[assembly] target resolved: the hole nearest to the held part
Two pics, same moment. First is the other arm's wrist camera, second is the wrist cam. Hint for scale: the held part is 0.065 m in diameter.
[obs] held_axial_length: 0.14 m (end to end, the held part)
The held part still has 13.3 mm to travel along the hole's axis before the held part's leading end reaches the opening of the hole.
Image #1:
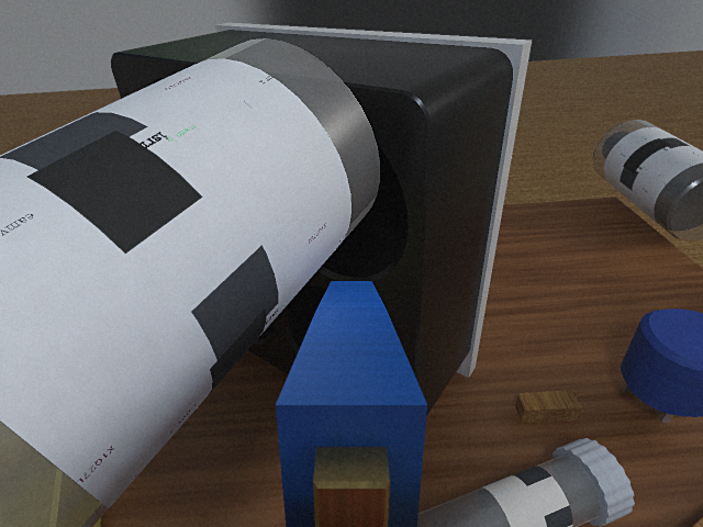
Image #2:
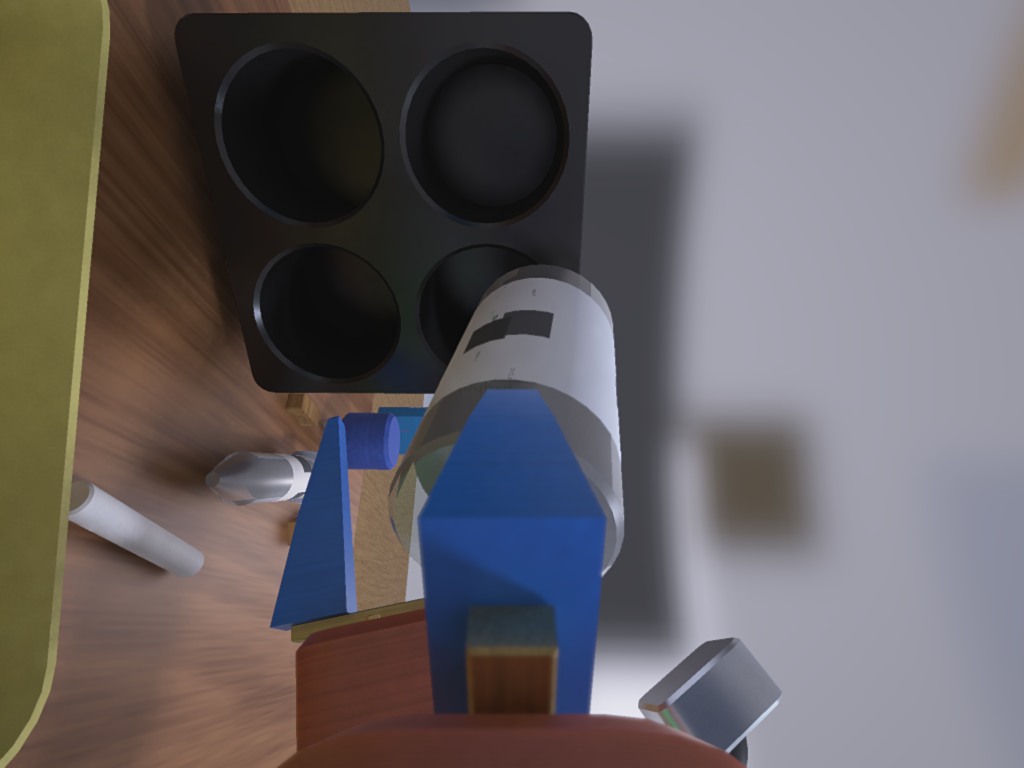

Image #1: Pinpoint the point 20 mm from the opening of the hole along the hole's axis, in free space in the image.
(288,224)

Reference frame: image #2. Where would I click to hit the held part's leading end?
(543,329)

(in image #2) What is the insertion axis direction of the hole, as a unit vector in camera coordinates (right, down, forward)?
[0.02, -0.43, 0.90]

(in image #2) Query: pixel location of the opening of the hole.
(488,318)

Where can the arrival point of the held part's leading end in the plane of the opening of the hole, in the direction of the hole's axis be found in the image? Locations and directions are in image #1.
(319,132)

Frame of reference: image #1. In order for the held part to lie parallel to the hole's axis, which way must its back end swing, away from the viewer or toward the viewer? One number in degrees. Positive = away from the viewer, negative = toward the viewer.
1

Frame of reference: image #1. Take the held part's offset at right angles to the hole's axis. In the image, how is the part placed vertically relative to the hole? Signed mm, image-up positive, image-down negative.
+22.0 mm

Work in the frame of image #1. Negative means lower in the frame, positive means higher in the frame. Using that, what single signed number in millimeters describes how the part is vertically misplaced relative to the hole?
+22.0 mm

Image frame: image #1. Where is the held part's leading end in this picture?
(293,145)

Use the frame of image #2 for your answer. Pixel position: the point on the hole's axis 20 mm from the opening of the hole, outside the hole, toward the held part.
(485,332)

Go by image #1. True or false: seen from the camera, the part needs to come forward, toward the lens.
False

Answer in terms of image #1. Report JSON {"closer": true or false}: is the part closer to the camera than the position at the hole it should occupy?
{"closer": true}

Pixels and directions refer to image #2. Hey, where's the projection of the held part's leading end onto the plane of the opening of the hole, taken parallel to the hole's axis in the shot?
(542,320)

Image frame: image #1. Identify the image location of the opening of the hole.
(324,201)

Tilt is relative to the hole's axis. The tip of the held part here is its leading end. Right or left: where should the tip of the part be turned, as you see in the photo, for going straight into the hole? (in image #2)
left

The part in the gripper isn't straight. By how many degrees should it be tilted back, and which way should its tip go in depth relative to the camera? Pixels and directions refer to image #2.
6°, tip away from the camera

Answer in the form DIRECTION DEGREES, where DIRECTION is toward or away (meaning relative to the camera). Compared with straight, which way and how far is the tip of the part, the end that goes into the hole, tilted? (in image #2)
toward 6
